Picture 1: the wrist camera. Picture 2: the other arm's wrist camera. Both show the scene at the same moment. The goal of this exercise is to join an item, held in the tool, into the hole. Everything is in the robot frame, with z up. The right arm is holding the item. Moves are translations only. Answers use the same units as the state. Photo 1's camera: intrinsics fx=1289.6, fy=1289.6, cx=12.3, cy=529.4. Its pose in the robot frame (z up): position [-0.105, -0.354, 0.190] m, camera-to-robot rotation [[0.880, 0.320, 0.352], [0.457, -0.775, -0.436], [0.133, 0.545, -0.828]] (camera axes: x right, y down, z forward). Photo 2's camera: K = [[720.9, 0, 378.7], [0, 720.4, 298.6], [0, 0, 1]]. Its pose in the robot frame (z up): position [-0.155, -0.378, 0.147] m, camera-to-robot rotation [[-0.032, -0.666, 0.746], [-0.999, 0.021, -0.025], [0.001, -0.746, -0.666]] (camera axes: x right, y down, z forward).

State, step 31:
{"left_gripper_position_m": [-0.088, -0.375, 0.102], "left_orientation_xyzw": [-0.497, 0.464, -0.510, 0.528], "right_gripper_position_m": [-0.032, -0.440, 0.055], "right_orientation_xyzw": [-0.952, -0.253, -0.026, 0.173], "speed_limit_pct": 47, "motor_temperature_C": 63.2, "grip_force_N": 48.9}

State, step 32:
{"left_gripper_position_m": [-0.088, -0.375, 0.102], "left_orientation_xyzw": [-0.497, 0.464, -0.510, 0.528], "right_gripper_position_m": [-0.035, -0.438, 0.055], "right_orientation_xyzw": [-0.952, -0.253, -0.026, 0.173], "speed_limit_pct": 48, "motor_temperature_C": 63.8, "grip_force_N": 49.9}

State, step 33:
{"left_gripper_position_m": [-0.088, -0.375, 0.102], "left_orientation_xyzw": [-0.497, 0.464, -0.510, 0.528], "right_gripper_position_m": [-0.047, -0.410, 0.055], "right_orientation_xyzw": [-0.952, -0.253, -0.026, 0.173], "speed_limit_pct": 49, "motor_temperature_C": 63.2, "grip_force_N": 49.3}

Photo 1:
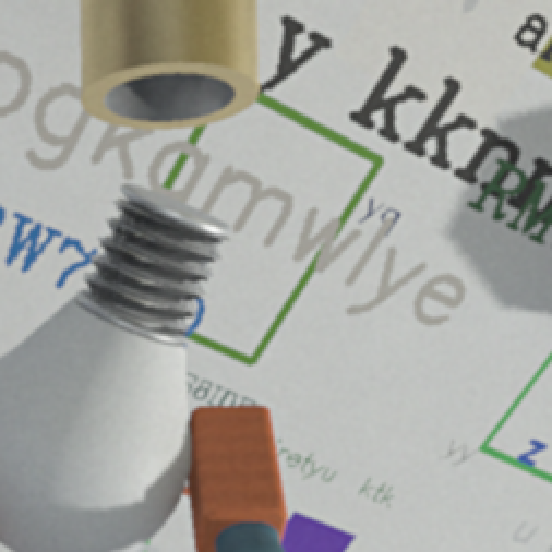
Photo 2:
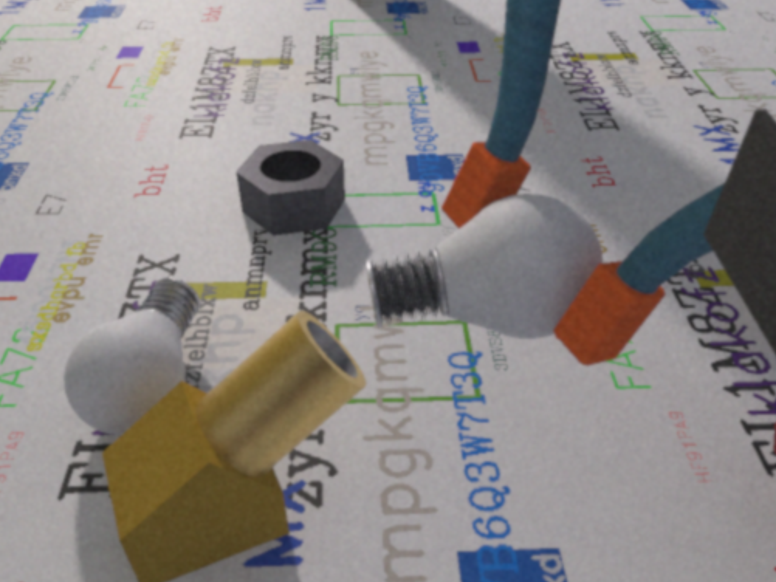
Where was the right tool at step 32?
[-0.035, -0.438, 0.055]
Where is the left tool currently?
[-0.088, -0.375, 0.102]
